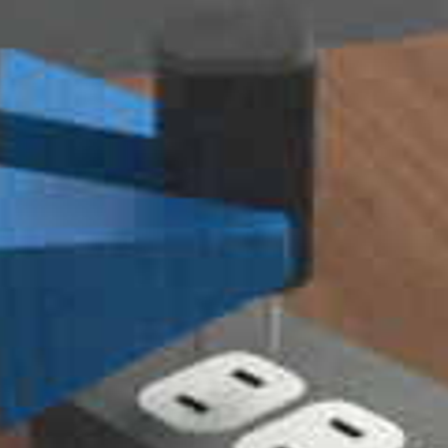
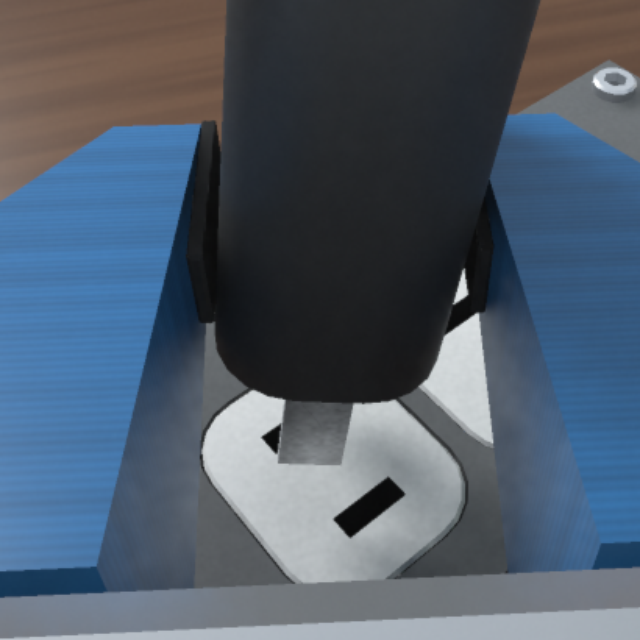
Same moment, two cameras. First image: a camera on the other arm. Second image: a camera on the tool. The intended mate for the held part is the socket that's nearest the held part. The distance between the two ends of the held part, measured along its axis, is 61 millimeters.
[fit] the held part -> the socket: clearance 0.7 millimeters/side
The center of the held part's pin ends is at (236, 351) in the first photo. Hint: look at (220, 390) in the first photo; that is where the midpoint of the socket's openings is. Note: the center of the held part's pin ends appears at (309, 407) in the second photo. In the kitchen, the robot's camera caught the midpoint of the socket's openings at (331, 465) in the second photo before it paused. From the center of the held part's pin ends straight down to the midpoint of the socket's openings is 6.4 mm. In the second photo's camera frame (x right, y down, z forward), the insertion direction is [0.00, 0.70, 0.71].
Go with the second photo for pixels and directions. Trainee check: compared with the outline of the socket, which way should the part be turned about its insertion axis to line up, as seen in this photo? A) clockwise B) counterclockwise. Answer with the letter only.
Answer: B
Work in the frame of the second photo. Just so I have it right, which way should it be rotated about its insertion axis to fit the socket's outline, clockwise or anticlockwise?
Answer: Anticlockwise
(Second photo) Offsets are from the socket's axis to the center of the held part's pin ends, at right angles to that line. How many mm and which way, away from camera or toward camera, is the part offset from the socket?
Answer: 3 mm away from the camera.
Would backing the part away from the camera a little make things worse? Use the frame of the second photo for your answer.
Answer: Yes
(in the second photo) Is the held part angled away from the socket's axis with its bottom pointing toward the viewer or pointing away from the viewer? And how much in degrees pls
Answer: toward, 1°
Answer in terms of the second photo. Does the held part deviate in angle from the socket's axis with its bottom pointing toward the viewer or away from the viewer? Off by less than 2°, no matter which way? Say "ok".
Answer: ok
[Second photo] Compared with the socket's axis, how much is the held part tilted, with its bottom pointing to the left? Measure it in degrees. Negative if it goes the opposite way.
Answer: 8
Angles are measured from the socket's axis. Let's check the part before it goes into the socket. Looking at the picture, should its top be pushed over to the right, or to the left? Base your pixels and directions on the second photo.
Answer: Left
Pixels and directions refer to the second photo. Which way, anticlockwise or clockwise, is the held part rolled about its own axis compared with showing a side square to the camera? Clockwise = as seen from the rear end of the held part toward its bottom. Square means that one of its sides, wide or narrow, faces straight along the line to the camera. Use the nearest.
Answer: anticlockwise
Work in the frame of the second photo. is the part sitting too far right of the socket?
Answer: no
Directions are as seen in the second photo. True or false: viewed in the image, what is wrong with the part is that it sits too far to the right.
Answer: False
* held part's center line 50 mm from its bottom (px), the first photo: (234, 94)
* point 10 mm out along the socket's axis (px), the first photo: (217, 340)
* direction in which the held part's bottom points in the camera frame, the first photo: [-0.07, 0.79, 0.60]
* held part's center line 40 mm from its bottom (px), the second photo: (355, 101)
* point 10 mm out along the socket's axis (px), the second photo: (328, 412)
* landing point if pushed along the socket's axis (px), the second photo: (311, 440)
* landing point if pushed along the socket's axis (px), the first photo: (237, 383)
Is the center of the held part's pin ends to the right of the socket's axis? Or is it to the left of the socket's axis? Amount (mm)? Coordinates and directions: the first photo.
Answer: right, 3 mm
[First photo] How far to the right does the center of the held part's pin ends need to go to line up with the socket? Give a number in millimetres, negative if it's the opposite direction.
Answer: -3
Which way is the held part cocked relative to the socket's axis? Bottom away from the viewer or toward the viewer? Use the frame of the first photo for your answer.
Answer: away
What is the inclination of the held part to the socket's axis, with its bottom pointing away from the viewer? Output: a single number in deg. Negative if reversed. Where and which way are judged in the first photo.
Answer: 8
